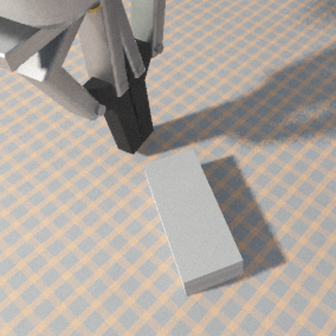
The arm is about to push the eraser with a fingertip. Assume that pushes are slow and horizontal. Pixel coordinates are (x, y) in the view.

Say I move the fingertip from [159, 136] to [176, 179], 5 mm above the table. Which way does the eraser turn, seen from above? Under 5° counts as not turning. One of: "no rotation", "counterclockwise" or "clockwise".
no rotation
